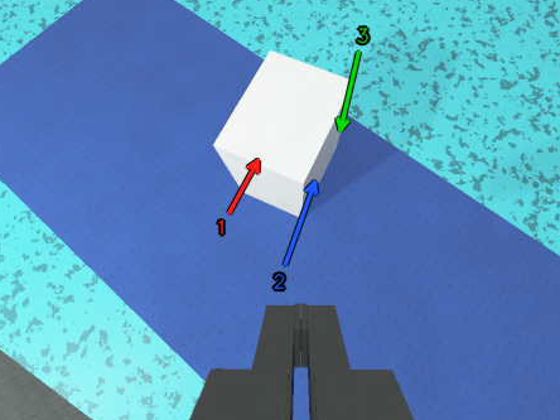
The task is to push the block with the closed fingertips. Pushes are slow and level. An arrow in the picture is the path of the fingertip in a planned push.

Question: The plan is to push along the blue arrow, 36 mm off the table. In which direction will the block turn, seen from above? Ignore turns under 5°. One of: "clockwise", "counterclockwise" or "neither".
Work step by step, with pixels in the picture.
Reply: The push goes from (285, 264) to (314, 182).
In the picture, it goes mostly up.
The center of mass is at (288, 146).
The push's line passes right of the center of mass.
Pushing up, right of the center of mass, turns it counterclockwise.
Answer: counterclockwise
